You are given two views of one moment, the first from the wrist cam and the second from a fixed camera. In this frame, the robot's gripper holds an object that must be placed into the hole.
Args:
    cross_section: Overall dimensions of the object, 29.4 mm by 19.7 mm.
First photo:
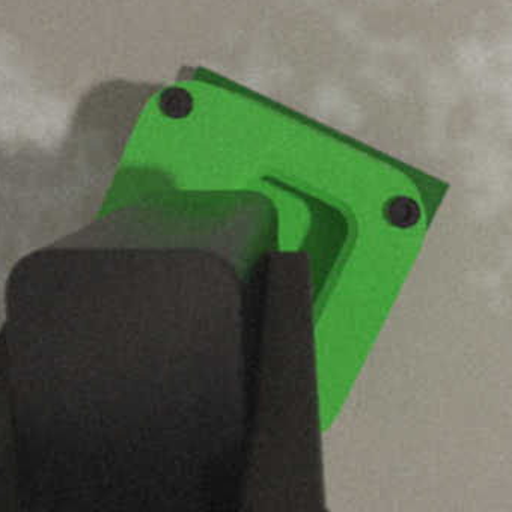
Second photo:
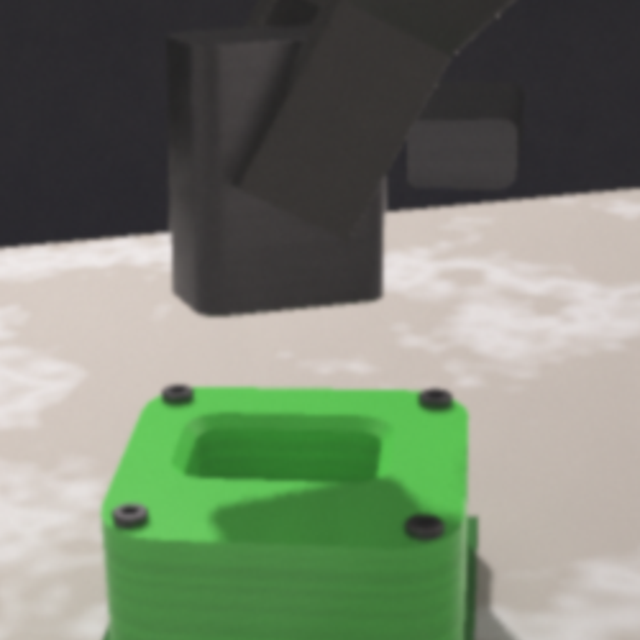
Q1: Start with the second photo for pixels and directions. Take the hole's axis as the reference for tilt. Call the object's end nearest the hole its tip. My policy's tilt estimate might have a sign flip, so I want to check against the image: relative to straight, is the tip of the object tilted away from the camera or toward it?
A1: The tip is tilted toward the camera.

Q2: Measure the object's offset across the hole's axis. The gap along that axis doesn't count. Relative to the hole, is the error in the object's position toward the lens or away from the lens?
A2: Toward the lens
